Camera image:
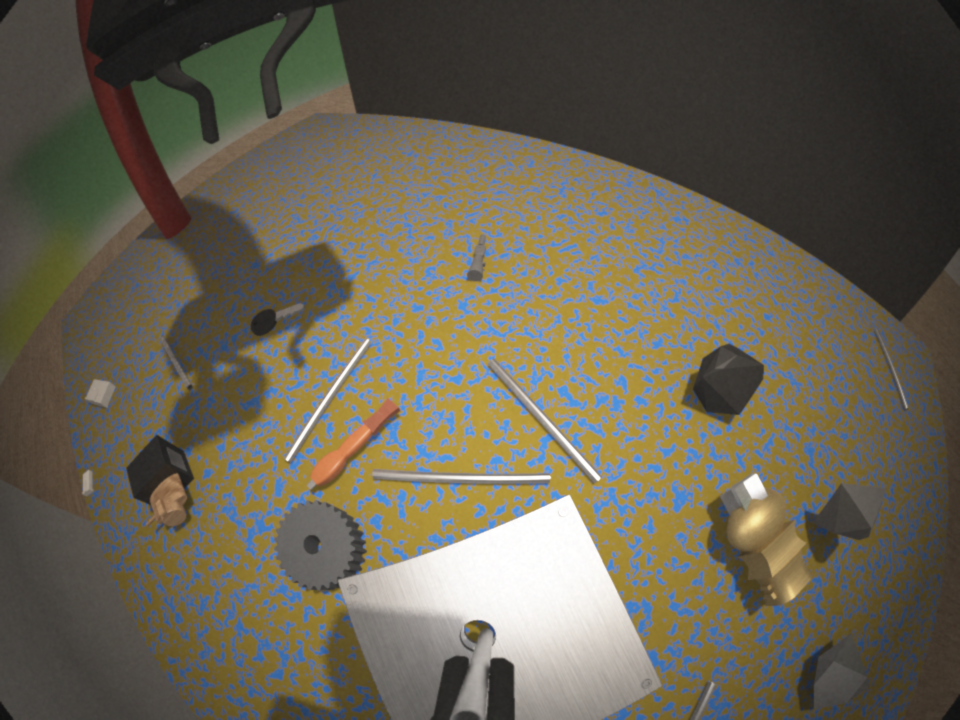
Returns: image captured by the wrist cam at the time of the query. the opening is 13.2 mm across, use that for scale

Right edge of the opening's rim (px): (496, 636)
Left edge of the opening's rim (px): (459, 635)

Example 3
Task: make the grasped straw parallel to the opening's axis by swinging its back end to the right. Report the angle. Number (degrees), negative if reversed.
0

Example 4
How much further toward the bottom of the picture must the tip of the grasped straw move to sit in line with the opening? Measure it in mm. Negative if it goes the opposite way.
1

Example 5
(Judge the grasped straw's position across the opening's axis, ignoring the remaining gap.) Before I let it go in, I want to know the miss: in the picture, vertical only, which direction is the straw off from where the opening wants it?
Up
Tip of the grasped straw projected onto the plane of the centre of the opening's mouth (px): (486, 634)
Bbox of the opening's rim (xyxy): [459, 619, 496, 652]

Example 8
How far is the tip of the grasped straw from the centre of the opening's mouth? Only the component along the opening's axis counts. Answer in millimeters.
Hard to tell from nearly end-on: probably 0 to 10 mm. A look from the side would help.
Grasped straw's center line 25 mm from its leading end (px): (483, 647)
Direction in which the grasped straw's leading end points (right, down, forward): [0.06, 0.54, 0.84]
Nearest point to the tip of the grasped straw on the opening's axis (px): (477, 636)
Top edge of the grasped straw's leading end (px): (486, 628)
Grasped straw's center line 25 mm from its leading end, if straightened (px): (483, 647)
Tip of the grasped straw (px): (486, 634)
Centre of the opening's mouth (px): (477, 636)
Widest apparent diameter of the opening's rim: 37 px
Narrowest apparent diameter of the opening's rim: 33 px
